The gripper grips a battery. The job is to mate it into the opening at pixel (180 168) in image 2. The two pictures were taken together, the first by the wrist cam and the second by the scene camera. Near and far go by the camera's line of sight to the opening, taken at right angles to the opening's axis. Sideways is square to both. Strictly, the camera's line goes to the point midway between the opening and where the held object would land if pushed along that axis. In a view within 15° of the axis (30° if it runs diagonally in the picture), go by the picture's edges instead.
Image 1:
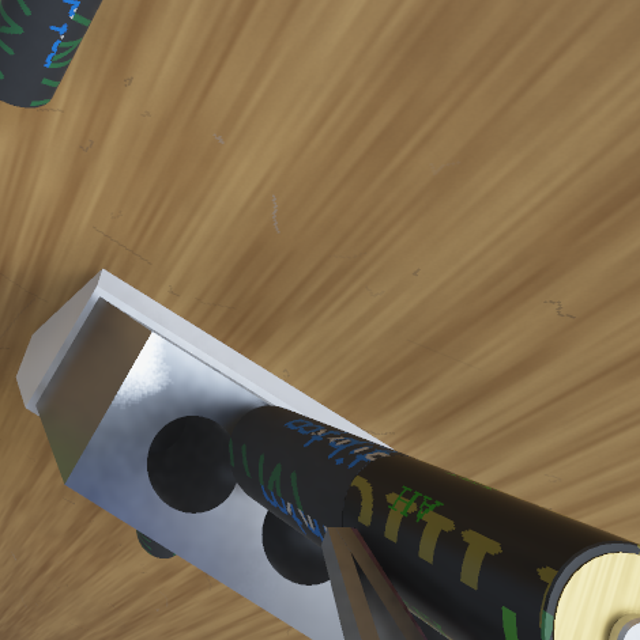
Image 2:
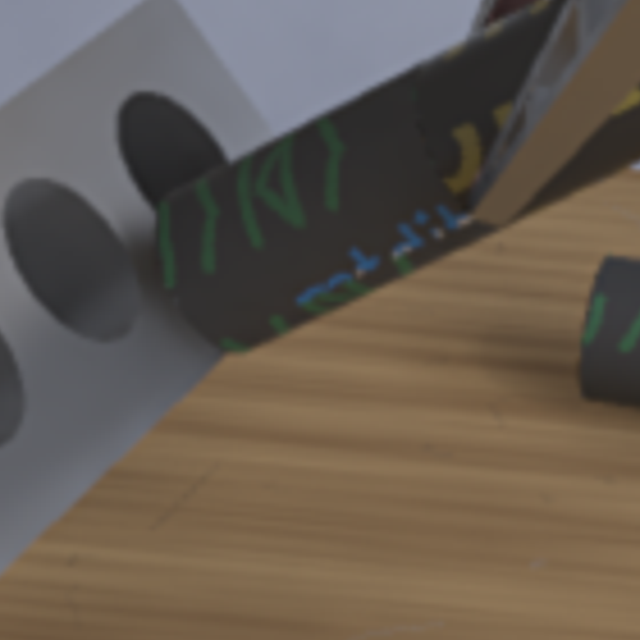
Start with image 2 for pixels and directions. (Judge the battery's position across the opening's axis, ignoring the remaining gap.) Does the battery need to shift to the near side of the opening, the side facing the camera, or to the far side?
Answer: far

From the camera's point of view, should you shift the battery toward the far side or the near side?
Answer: The far side

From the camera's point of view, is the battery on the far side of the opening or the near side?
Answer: The near side

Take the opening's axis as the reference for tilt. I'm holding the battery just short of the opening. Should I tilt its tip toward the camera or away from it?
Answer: Away from the camera.

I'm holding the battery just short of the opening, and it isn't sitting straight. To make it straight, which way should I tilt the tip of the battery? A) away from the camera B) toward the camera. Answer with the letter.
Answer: A

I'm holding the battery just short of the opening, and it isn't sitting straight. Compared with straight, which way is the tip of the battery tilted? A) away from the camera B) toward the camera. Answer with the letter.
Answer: B

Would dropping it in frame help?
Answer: No

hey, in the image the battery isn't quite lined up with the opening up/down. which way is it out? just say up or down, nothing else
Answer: down

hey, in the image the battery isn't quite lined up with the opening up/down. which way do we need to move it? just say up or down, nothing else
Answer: up

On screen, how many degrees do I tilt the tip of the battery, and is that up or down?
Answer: 7°, down

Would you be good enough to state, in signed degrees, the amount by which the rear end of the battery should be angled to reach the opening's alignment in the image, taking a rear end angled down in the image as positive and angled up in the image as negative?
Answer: -7°

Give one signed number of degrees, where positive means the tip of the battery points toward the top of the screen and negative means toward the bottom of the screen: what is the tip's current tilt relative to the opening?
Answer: 7
